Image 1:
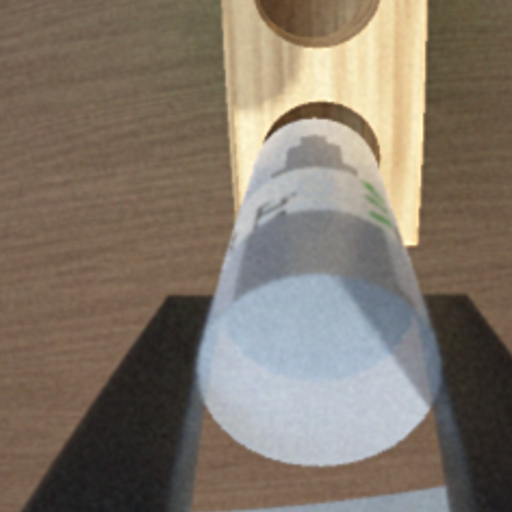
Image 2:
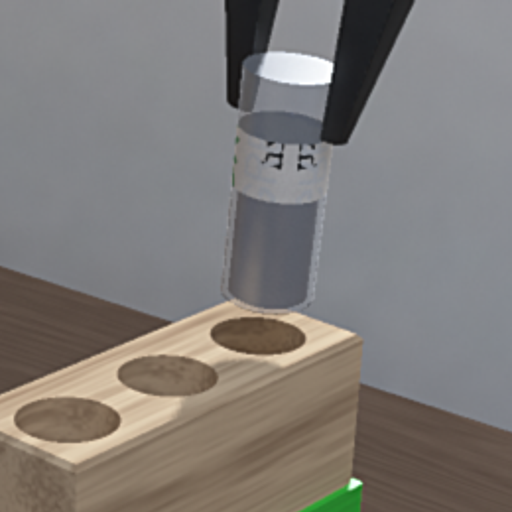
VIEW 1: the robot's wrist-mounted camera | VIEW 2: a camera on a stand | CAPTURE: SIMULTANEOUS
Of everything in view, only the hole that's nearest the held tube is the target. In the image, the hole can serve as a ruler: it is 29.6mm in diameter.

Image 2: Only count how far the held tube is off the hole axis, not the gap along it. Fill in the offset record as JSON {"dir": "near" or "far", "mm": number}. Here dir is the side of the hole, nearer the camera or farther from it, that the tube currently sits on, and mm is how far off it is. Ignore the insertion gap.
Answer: {"dir": "near", "mm": 1}
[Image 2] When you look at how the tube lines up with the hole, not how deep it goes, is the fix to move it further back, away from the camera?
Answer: Yes
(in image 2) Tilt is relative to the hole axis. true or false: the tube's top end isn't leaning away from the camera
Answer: true
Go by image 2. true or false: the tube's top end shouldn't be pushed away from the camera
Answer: false
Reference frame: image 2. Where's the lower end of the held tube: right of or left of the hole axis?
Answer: right
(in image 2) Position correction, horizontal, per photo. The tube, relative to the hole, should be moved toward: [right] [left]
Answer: Left
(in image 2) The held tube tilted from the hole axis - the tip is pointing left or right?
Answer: left
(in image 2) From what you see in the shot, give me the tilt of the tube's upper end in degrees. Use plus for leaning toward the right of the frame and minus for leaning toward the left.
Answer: 2.5°
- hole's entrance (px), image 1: [320, 160]
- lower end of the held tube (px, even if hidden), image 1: [315, 179]
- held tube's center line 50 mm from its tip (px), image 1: [317, 289]
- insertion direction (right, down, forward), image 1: [-0.06, -0.47, 0.88]
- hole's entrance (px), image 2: [258, 335]
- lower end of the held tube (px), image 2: [266, 296]
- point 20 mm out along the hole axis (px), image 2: [261, 274]
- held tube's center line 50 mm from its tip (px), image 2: [284, 140]
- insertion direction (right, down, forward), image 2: [-0.07, 0.89, 0.45]
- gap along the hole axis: 13 mm
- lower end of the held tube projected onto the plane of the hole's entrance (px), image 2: [264, 337]
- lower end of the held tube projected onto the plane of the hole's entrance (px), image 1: [312, 161]
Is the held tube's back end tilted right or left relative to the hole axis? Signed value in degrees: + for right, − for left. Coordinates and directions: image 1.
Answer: -3.0
